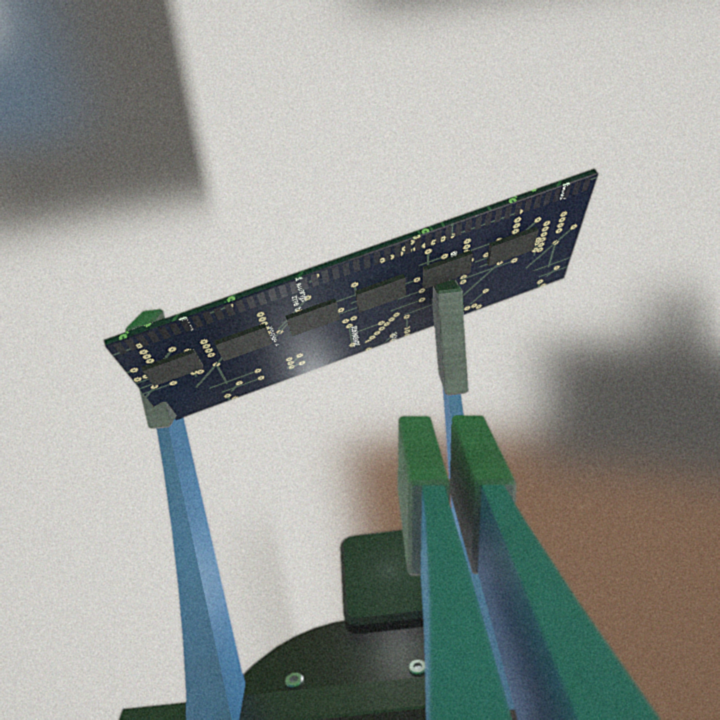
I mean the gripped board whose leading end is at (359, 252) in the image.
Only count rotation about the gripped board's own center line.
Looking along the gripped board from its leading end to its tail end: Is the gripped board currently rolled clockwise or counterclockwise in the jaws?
counterclockwise

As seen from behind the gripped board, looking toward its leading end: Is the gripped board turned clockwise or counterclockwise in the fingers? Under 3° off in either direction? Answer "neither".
clockwise
